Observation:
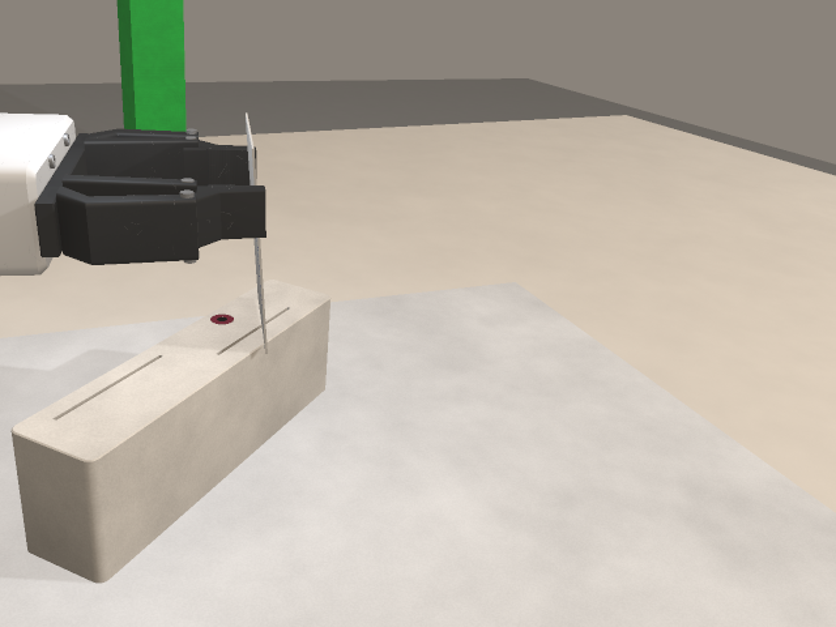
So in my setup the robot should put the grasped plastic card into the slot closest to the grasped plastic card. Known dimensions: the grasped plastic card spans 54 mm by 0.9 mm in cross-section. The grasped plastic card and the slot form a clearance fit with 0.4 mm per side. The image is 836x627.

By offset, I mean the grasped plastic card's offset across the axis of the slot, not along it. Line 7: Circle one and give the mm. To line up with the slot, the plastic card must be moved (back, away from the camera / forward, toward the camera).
Forward, toward the camera, 4.5 mm
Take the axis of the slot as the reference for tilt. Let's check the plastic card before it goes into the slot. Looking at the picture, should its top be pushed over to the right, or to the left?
Right
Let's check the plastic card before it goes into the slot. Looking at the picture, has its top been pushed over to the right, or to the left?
Left
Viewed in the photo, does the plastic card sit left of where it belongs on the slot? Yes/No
No
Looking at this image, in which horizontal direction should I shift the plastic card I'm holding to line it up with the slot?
To the left.
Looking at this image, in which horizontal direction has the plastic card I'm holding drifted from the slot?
To the right.
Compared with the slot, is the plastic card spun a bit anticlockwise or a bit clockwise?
anticlockwise
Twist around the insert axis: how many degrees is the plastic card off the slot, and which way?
36.9°, counterclockwise
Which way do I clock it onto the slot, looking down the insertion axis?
Clockwise
